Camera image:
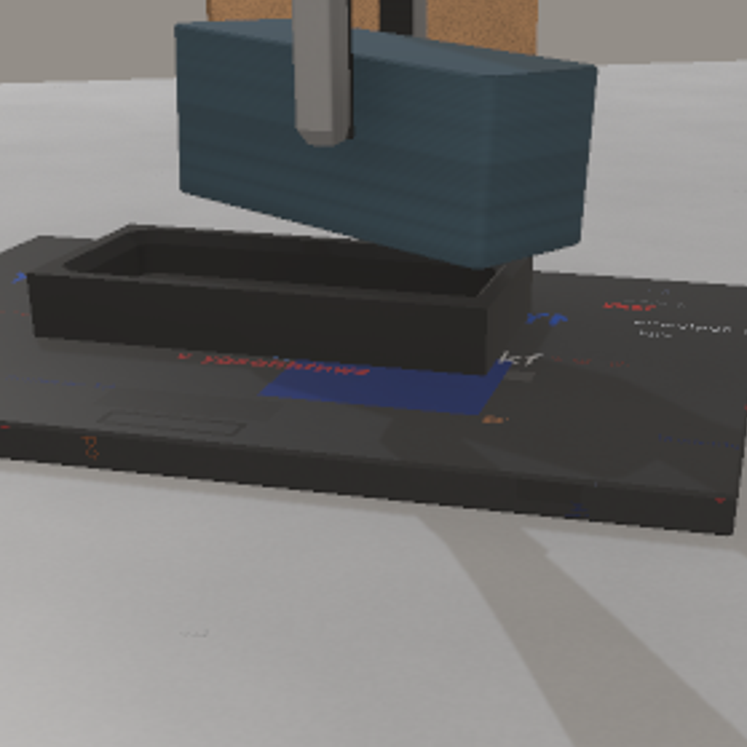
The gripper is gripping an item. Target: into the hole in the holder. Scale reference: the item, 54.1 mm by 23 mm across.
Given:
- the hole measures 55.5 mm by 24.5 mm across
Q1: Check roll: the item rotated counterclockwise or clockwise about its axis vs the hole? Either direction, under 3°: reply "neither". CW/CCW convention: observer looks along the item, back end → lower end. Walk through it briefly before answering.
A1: Across its lower end, its midline runs from (234, 181) to (534, 256)
Matched to the hole, that would run from (185, 194) to (570, 239)
So it's rolled about 26° clockwise
Answer: Clockwise
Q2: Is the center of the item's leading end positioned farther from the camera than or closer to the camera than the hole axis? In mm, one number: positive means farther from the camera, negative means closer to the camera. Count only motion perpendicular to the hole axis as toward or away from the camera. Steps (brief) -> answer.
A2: Lower end at (373, 216), hole at (290, 261)
Gap along the axis ≈ 7.3 mm
Pushed straight in, it lands at (373, 271)
Its miss has a component of 9.7 px closer to the camera
Scale that way ≈ 1.74 px/mm
Offset = 9.7 / 1.74 = 5.6 mm
Answer: -5.6
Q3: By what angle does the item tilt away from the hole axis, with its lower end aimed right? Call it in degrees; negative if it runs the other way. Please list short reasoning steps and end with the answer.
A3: Lower end at (373, 216)
20 mm back along its center line: (378, 56)
If it were straight, that would be at (371, 56)
The difference has a component of 7.1 px right
At about 7.83 px/mm, that's 7.1 / 7.83 = 0.9 mm
Its back end leans asin(0.9 / 20) = 3° that way, so its lower end points left
Answer: -3
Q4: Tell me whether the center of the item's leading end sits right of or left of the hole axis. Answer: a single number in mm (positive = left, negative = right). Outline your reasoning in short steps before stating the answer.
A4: Lower end at (373, 216), hole at (290, 261)
Gap along the axis ≈ 7.3 mm
Pushed straight in, it lands at (373, 271)
Its miss has a component of 83.6 px right
Scale that way ≈ 7.23 px/mm
Offset = 83.6 / 7.23 = 11.6 mm
Answer: -11.6
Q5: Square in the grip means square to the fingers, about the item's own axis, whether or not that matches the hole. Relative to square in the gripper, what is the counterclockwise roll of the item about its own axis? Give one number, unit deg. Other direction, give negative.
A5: -26
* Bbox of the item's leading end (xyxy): [173, 173, 586, 271]
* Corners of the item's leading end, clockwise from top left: (173, 191), (290, 173), (586, 243), (478, 271)
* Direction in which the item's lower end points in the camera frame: [-0.06, 0.87, 0.48]
